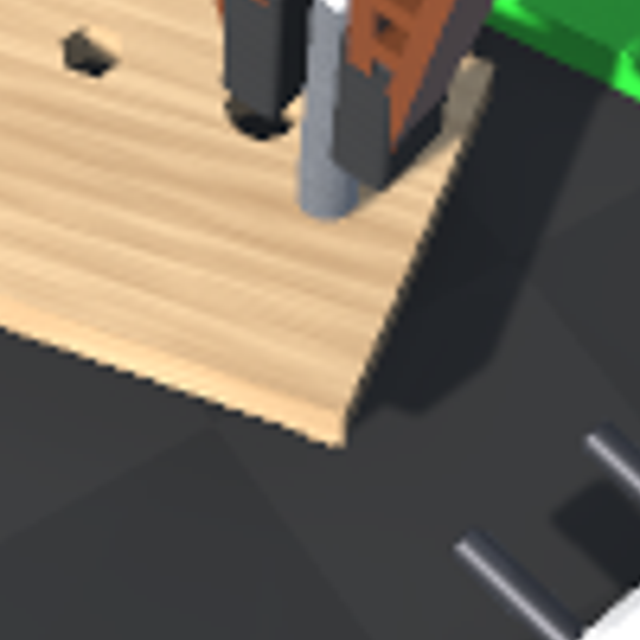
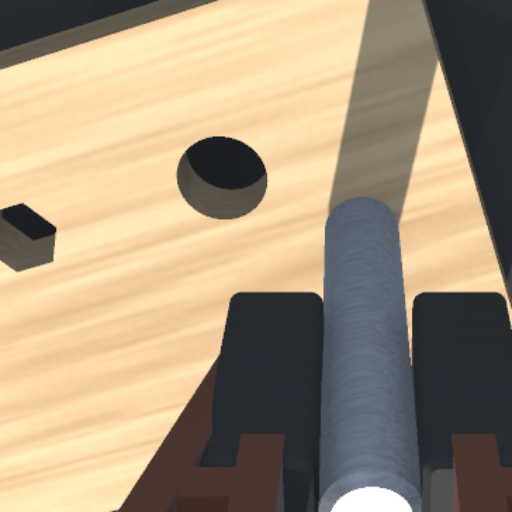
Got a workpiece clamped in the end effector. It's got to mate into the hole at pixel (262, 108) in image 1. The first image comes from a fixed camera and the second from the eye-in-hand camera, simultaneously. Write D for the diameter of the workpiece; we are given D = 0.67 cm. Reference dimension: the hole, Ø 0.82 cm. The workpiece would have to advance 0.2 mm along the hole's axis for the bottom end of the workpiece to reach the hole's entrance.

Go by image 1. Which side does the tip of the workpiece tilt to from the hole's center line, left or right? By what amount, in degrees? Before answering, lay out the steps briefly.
Tip at (327, 197)
30 mm back along its center line: (343, 37)
If it were straight, that would be at (341, 31)
The difference has a component of 2.8 px right
At about 10.03 px/mm, that's 2.8 / 10.03 = 0.3 mm
Its back end leans asin(0.3 / 30) = 1° that way, so its tip points left
Answer: Left, 1°
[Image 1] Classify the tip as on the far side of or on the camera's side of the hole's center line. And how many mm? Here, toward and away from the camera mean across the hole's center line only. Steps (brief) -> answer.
Image 1: tip at (327, 197), hole at (262, 108)
Image 2: tip at (361, 226), hole at (222, 178)
Let g be the gap along the axis, d the offset away from image 1's camera, and s the offset to the right in image 1
s ≈ 7.6 mm
In image 1 it looks -9.0 mm out along the axis: 0.57 g + 0.82 d - 0.01 s = -9.0
In image 2 it looks 1.0 mm out along the axis: 0.43 g - 0.57 d - 0.7 s = 1.0
Solving: g = 0.1 mm, d = -11.0 mm
Answer: Camera's side, 11.0 mm
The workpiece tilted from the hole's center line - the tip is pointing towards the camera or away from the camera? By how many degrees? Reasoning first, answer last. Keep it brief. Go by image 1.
Tip at (327, 197)
30 mm back along its center line: (343, 37)
If it were straight, that would be at (341, 31)
The difference has a component of 5.4 px towards the camera
At about 8.28 px/mm, that's 5.4 / 8.28 = 0.7 mm
Its back end leans asin(0.7 / 30) = 1° that way, so its tip points away from the camera
Answer: Away, 1°
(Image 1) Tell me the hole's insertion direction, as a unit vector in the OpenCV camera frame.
[-0.04, 0.42, 0.91]
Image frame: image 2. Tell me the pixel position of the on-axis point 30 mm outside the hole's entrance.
(177, 361)
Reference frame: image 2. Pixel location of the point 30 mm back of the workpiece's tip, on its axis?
(368, 422)
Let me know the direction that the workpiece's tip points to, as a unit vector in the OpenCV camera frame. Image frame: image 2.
[-0.02, -0.53, 0.84]
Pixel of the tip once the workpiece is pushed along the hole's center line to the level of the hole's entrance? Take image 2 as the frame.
(361, 225)
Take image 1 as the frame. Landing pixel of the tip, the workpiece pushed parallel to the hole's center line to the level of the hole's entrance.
(326, 198)
